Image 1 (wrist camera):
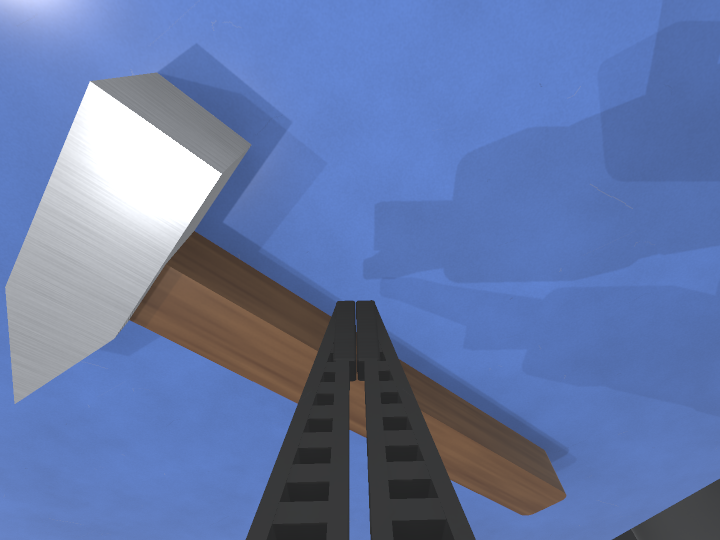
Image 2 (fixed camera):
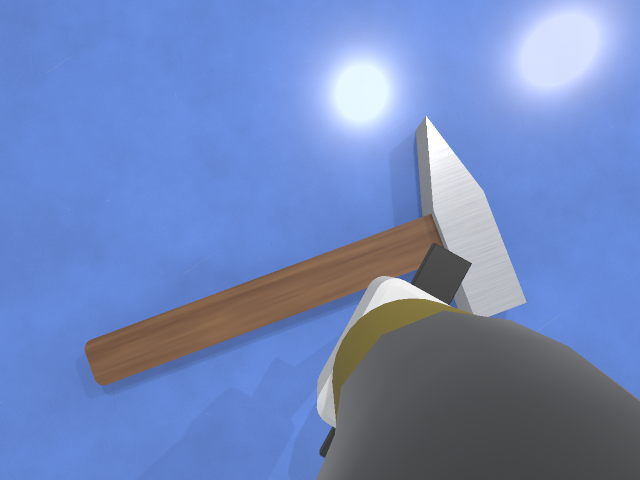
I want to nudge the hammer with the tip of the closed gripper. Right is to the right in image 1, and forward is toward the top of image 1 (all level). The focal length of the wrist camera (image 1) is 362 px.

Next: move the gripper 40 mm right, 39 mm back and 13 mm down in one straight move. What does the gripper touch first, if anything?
Nothing
